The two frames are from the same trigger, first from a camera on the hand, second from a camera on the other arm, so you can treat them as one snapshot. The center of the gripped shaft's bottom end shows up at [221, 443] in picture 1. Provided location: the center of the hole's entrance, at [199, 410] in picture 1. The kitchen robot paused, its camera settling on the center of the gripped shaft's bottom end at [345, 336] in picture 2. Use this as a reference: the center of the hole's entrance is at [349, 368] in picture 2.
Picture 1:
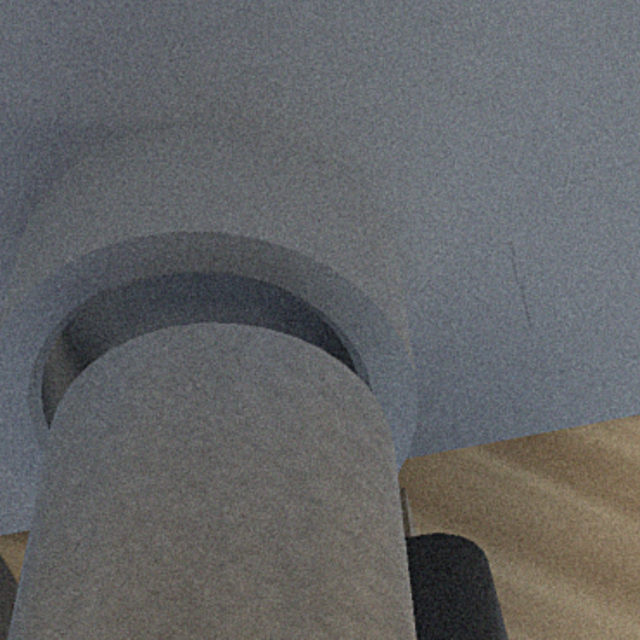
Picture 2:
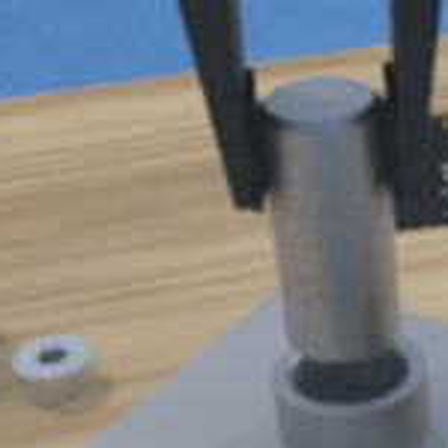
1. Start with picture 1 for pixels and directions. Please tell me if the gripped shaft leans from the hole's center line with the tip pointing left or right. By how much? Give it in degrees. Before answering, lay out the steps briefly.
Tip at [221, 443]
10 mm back along its center line: [217, 538]
If it were straight, that would be at [217, 538]
The difference has a component of 0.2 px left
At about 13.74 px/mm, that's 0.2 / 13.74 = 0.0 mm
Its rear end leans asin(0.0 / 10) = 0° that way
Answer: 0°
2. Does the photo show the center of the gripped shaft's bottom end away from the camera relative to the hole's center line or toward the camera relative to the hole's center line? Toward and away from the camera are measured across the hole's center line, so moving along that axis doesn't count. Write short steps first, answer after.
Picture 1: tip at [221, 443], hole at [199, 410]
Picture 2: tip at [345, 336], hole at [349, 368]
Let g be the gap along the axis, d the offset away from picture 1's camera, and s the offset to the right in picture 1
s ≈ 1.9 mm
In picture 1 it looks 2.4 mm out along the axis: 0.66 g + 0.75 d - 0.01 s = 2.4
In picture 2 it looks 7.6 mm out along the axis: 0.83 g - 0.46 d + 0.32 s = 7.6
Solving: g = 6.9 mm, d = -2.8 mm
Answer: Toward
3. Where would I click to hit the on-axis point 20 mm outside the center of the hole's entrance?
[188, 599]
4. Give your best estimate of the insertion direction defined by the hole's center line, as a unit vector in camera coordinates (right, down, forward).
[0.05, -0.49, 0.87]
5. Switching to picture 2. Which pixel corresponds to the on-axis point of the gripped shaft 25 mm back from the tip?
[335, 243]
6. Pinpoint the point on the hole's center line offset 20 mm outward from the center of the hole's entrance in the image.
[341, 296]
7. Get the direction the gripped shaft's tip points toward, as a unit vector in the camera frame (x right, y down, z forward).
[0.02, 0.82, 0.57]
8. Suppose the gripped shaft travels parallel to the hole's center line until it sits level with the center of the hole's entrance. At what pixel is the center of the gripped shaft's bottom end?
[347, 360]
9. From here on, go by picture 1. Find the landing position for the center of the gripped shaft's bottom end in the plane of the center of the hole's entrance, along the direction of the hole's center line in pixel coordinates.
[223, 386]
